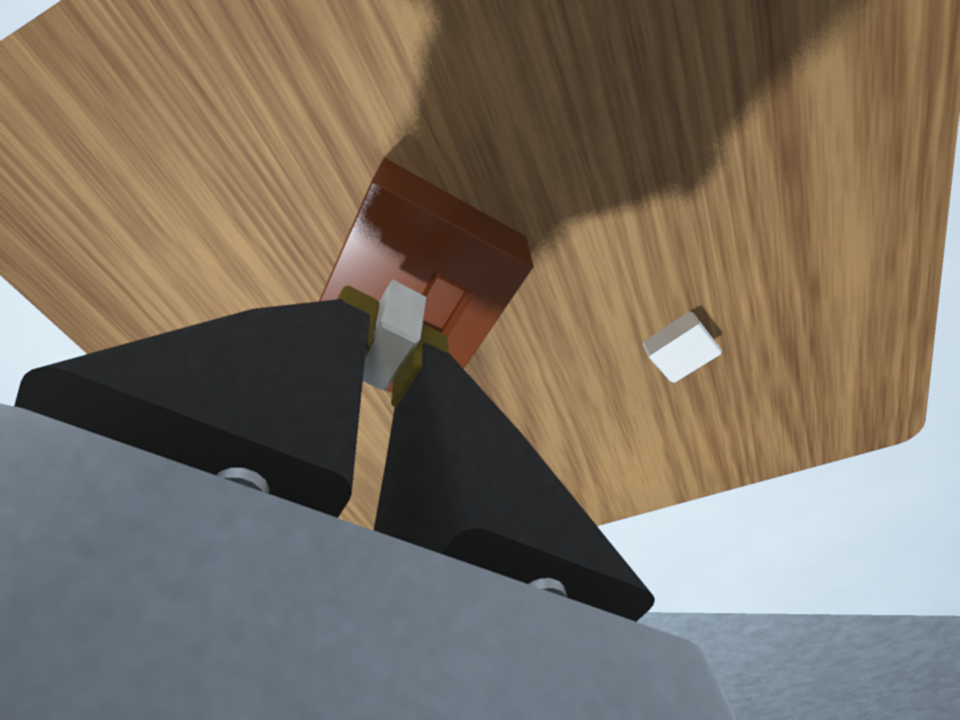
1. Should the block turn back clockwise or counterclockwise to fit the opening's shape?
counterclockwise
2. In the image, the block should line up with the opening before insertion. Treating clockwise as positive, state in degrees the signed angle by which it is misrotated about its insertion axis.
+3°
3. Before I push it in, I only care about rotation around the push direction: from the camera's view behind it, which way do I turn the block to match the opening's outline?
Counterclockwise
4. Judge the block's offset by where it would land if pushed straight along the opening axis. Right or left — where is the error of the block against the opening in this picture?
Left
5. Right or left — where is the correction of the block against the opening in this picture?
Right
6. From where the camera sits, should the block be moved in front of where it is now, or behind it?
behind
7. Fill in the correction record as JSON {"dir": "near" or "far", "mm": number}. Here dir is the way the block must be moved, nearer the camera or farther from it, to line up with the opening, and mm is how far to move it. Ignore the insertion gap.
{"dir": "far", "mm": 10.5}
